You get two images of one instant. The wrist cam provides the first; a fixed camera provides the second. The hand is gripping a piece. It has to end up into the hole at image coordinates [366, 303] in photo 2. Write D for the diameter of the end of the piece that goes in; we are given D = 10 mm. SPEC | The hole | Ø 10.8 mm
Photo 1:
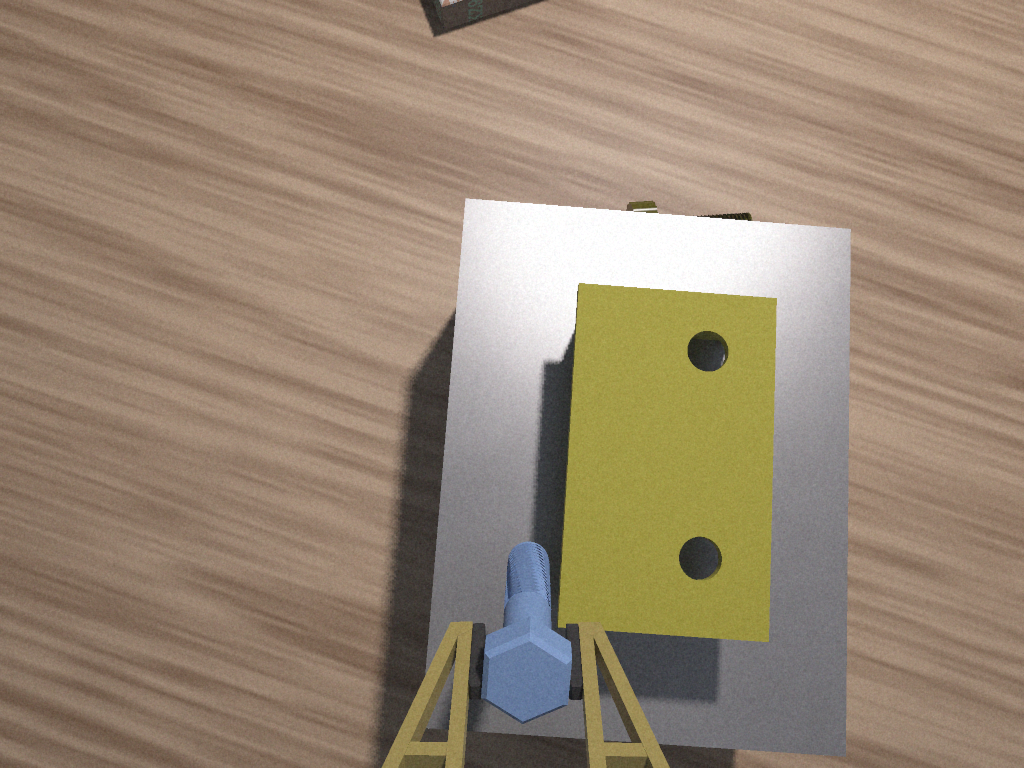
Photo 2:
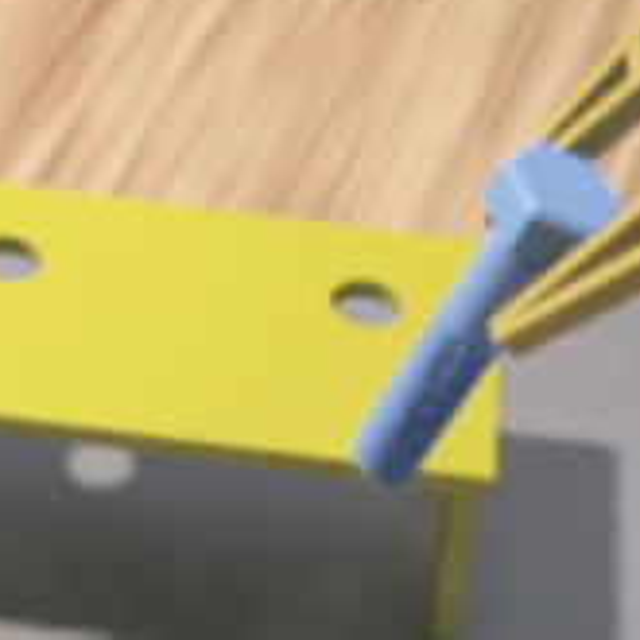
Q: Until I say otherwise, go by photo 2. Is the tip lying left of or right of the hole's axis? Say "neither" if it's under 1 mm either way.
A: Right
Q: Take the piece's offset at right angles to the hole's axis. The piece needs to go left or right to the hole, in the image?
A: Left
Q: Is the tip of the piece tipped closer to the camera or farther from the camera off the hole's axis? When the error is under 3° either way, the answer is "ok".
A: ok
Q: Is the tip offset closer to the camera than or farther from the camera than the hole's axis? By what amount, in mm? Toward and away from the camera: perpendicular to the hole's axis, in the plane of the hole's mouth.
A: Closer, 43 mm
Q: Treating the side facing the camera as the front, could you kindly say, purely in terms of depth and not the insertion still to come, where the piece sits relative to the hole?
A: In front of it
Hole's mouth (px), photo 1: (700, 558)
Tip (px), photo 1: (528, 560)
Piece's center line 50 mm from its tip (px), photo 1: (526, 670)
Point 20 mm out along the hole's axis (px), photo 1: (722, 562)
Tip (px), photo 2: (381, 459)
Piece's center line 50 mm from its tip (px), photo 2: (552, 207)
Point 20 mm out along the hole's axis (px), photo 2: (380, 194)
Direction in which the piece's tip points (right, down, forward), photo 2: [-0.37, 0.76, 0.53]
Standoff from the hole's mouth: 8 mm
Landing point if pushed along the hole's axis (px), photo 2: (375, 506)
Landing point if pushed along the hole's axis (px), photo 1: (526, 558)
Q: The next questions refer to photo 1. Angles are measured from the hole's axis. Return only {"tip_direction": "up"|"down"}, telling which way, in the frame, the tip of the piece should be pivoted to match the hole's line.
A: {"tip_direction": "down"}
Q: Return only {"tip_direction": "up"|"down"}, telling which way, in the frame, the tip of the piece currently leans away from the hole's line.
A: {"tip_direction": "up"}
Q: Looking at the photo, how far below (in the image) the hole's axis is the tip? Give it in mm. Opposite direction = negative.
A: 0
